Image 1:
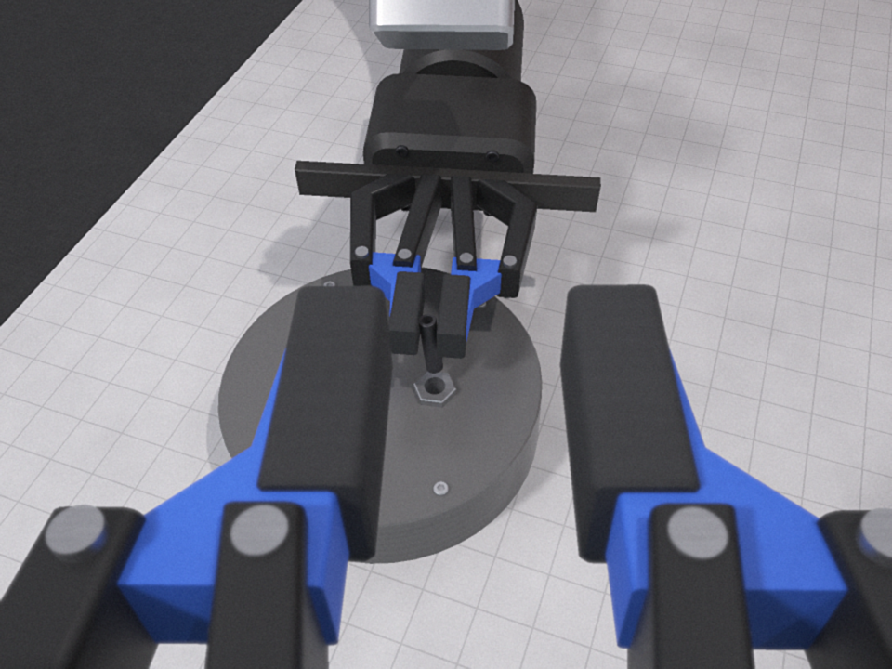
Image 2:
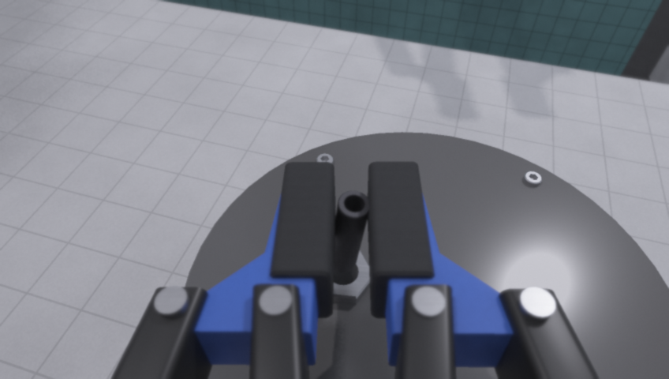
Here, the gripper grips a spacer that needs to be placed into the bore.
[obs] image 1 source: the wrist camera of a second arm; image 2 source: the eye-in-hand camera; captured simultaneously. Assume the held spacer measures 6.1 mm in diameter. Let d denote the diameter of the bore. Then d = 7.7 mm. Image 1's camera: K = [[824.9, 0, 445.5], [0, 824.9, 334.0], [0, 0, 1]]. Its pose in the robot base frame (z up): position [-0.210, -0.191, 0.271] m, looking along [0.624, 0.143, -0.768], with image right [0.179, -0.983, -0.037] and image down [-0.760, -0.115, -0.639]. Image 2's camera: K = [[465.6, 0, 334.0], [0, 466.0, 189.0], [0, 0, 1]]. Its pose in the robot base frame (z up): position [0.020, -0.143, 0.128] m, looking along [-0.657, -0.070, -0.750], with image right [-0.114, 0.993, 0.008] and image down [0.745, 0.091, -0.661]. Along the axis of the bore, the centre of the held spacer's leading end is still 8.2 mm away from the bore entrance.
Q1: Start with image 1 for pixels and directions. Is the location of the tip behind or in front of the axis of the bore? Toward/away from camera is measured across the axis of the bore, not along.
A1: behind
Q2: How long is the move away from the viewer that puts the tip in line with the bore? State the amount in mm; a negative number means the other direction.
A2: -2.1
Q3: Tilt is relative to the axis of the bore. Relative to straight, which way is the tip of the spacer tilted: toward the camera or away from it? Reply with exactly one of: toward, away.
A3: toward
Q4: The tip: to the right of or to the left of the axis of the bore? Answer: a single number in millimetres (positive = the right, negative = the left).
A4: 0.5
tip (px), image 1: (434, 367)
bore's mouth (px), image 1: (434, 385)
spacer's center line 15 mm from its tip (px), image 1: (429, 336)
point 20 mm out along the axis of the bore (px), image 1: (432, 351)
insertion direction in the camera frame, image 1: [0.04, 0.64, 0.77]
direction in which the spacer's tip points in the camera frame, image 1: [0.10, 0.71, 0.69]
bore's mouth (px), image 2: (342, 271)
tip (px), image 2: (342, 260)
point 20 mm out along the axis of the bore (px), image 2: (344, 220)
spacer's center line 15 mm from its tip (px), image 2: (349, 225)
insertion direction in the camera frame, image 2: [-0.01, 0.66, 0.75]
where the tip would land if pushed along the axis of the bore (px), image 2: (342, 279)
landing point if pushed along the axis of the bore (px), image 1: (435, 380)
